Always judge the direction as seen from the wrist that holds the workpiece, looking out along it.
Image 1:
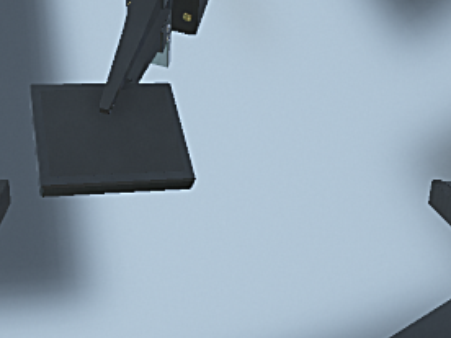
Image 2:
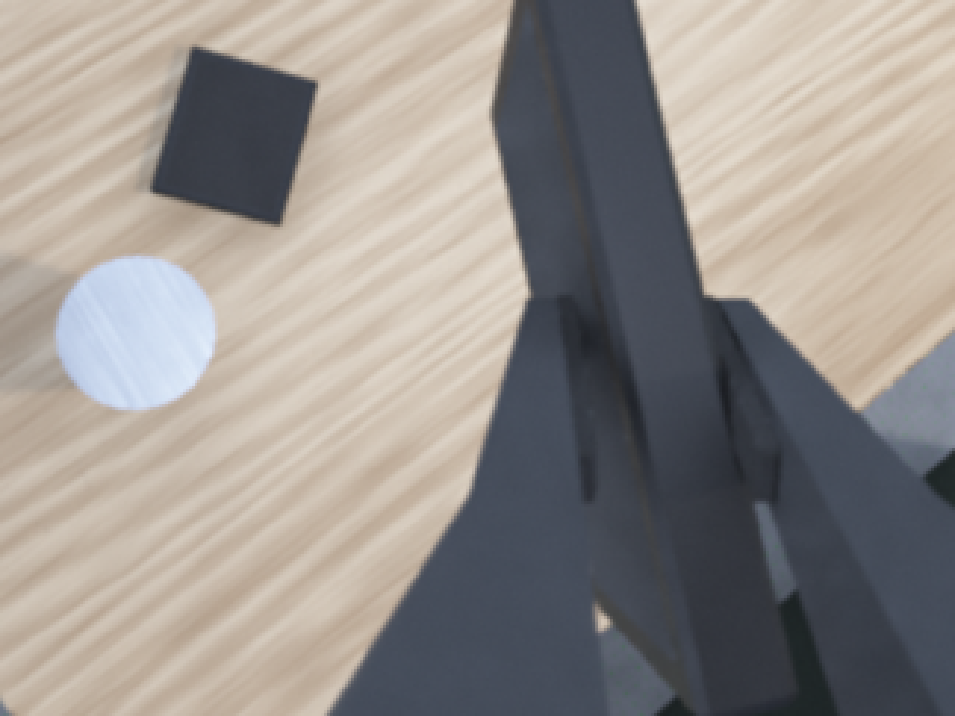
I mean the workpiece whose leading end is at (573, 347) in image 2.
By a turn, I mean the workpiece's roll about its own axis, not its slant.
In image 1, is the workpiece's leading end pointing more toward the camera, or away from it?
Toward
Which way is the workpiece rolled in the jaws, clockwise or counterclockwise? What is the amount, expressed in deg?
Counterclockwise, 12°
